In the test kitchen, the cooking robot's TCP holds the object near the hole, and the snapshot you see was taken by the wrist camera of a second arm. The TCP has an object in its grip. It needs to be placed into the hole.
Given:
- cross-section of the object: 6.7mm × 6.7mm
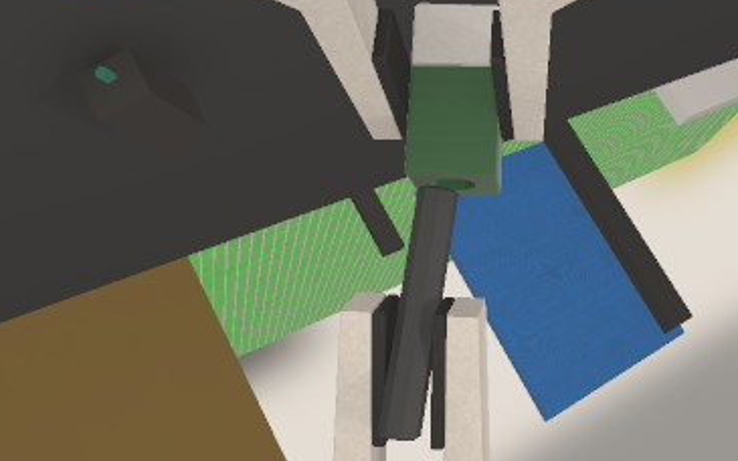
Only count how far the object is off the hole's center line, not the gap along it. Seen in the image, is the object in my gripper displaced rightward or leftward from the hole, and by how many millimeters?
Leftward, 3 mm

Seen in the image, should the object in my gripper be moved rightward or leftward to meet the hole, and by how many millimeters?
Rightward, 3 mm

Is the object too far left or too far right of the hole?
left

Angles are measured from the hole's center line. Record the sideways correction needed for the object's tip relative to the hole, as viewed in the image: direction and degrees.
Left, 6°

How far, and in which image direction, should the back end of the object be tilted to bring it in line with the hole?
6° to the right

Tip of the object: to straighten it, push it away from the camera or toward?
Away

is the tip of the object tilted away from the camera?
no
